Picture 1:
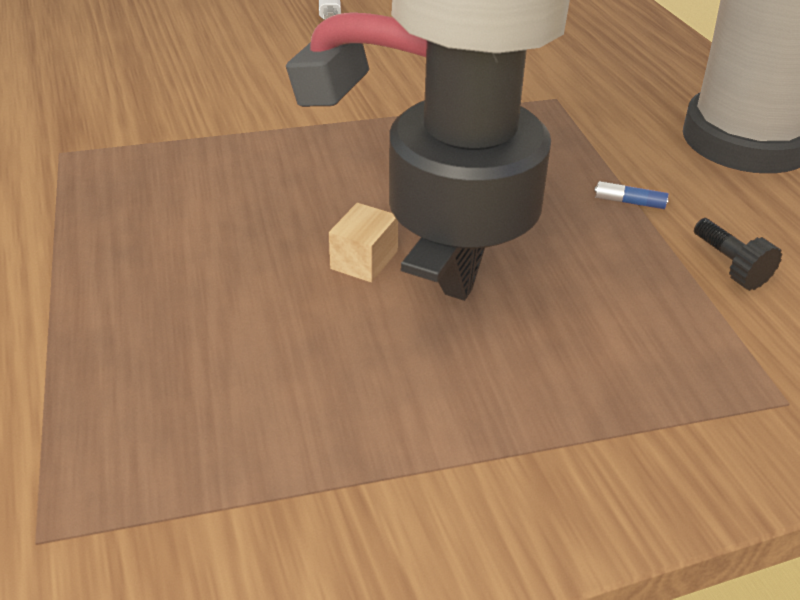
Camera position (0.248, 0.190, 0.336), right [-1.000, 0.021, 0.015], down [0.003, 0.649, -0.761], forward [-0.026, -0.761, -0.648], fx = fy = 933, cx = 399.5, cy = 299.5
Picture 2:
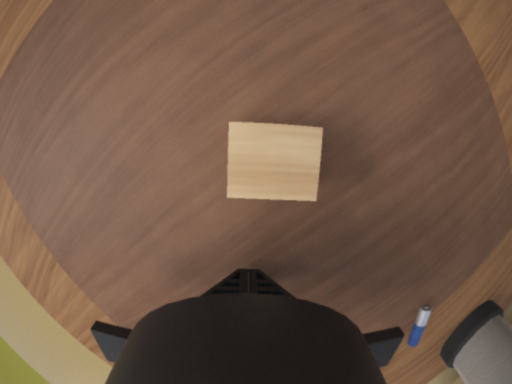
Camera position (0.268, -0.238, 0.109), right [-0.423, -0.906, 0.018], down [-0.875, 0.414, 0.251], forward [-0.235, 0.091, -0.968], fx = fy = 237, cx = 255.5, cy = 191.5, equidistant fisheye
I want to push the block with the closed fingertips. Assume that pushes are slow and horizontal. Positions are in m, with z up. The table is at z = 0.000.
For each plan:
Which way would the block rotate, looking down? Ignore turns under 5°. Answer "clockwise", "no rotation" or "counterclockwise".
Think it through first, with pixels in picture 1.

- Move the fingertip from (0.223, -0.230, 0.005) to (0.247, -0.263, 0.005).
Center of mass: (364, 241)
Path: (419, 264) to (378, 229)
Looking along the push, its line passes 0.019 m right of the center of mass.
Pushing on the right turns it counterclockwise.
Answer: counterclockwise
